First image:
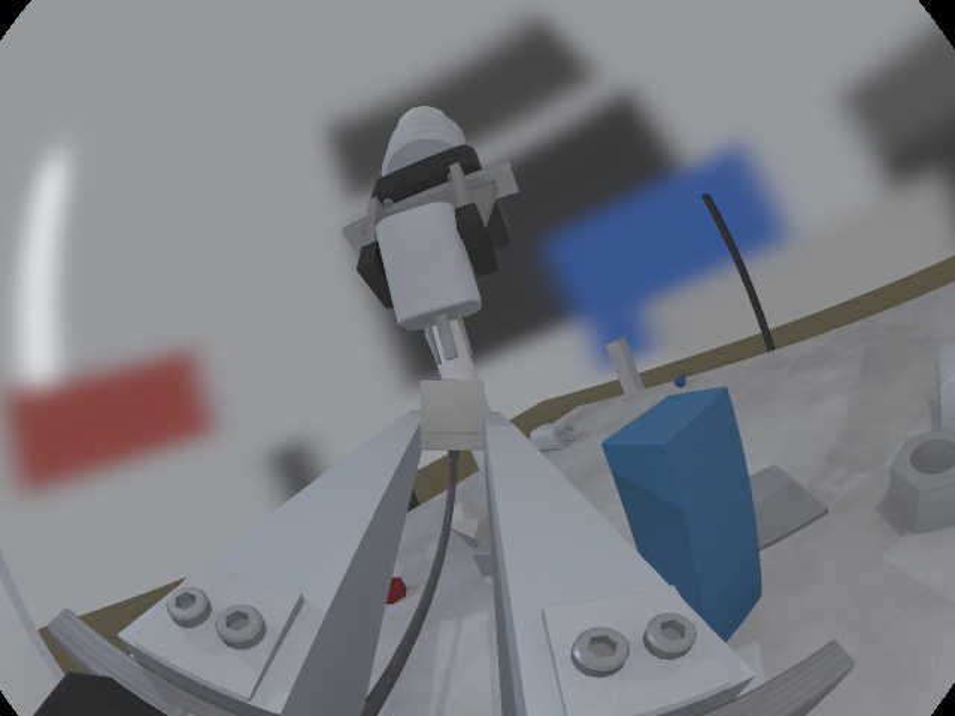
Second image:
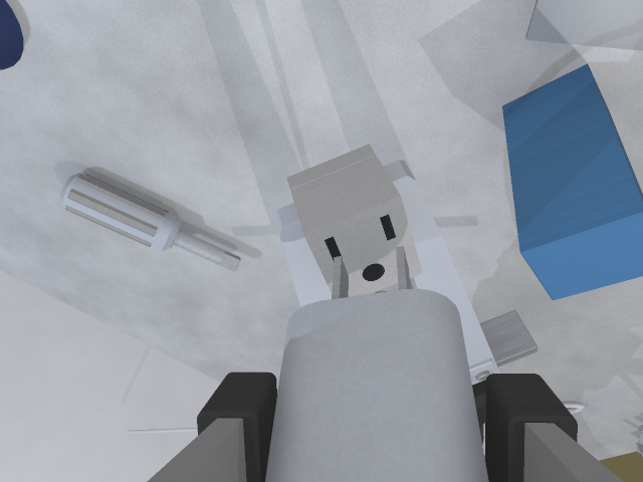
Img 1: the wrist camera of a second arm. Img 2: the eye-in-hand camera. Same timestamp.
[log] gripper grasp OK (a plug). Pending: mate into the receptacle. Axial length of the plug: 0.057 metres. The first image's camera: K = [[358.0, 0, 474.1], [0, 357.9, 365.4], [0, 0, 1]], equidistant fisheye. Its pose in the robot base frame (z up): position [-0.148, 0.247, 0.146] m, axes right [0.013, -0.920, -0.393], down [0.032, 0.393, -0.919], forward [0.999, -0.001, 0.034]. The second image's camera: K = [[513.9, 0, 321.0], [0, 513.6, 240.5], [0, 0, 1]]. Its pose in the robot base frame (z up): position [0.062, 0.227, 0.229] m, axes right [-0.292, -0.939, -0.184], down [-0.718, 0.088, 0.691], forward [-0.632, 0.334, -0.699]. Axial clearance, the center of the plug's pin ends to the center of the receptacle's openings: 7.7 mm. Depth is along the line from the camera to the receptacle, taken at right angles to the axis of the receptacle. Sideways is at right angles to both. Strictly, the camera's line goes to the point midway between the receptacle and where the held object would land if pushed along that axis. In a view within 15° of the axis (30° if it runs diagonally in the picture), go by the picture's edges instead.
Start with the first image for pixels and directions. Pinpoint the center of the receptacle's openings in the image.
(453, 380)
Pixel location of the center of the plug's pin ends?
(453, 359)
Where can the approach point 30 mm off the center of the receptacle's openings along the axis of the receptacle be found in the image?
(454, 300)
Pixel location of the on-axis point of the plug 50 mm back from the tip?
(420, 238)
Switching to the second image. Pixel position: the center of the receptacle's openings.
(366, 254)
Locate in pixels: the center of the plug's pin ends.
(376, 278)
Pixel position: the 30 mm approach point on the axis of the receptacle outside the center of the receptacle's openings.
(412, 359)
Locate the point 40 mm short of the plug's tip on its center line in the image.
(380, 465)
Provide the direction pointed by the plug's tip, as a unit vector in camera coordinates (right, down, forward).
[0.06, -0.67, 0.74]
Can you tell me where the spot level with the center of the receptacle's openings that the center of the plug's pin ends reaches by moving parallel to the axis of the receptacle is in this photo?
(366, 255)
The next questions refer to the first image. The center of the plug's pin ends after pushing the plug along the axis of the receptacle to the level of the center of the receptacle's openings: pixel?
(453, 380)
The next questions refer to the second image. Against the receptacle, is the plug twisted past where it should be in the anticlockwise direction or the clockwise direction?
clockwise
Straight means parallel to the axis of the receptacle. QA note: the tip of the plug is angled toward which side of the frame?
Right
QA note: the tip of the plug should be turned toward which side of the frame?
Left
